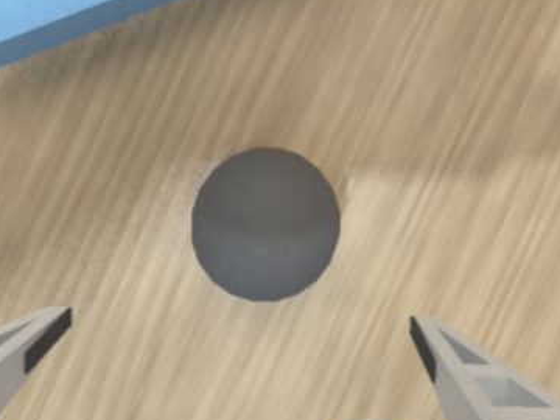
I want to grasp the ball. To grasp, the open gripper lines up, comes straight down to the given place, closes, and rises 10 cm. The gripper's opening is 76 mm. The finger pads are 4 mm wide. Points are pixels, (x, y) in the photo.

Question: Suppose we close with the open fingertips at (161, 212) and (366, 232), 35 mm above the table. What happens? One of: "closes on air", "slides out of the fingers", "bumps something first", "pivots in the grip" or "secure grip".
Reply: secure grip
